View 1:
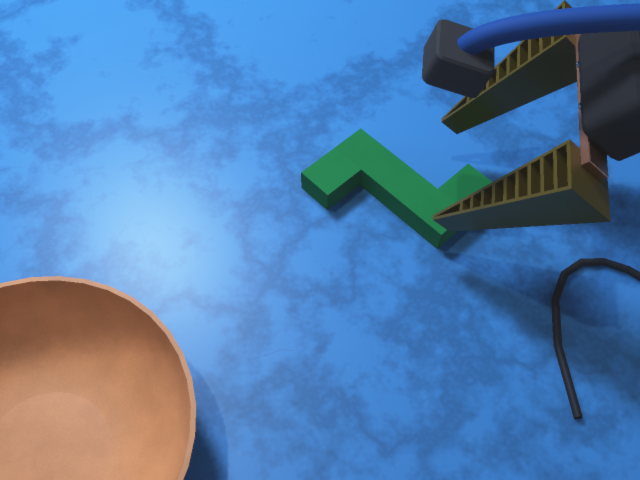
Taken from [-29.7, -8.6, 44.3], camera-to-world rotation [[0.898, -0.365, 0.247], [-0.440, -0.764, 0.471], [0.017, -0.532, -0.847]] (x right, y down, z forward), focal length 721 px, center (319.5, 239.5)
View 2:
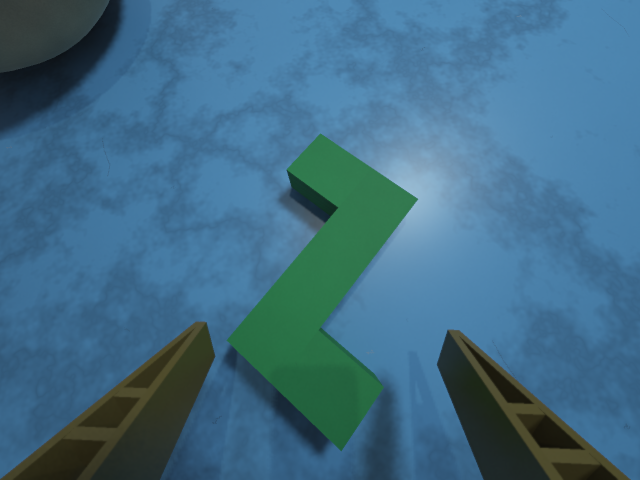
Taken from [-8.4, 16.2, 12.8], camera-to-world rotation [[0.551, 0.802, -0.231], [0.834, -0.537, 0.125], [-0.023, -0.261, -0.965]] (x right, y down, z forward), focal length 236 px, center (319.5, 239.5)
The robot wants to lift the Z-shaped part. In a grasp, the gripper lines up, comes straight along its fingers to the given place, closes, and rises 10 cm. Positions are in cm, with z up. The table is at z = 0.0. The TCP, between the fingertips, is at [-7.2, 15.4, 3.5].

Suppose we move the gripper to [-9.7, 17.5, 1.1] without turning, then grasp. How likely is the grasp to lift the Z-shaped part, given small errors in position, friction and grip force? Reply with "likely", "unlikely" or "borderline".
borderline
